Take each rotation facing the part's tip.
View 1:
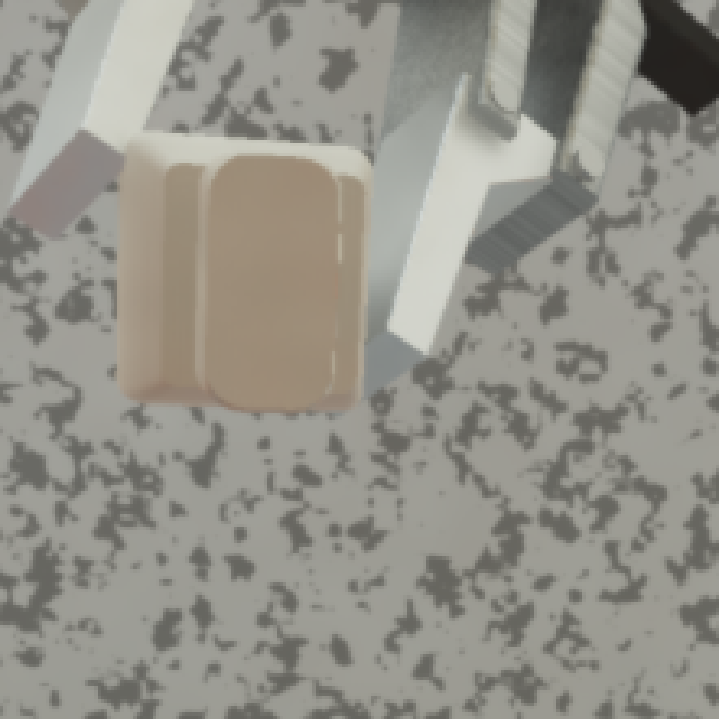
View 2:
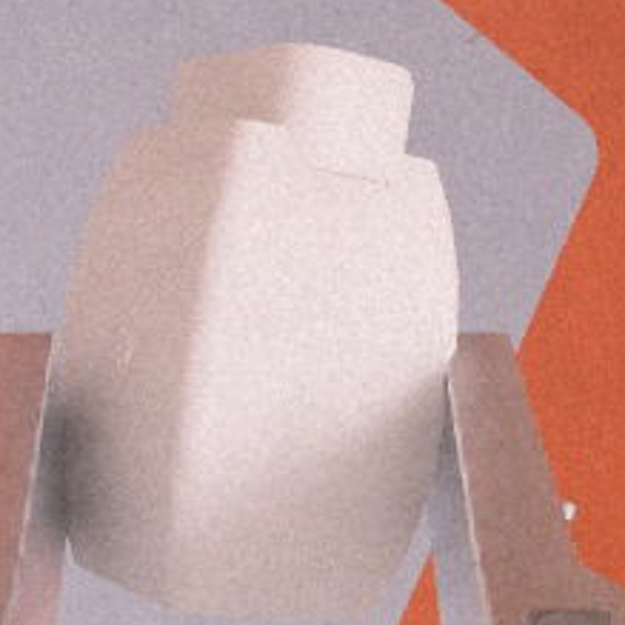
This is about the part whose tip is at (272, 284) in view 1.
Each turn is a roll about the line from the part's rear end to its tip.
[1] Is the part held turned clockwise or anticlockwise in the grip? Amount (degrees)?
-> anticlockwise, 29.3°
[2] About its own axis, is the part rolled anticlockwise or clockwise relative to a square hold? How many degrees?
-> anticlockwise, 29.3°
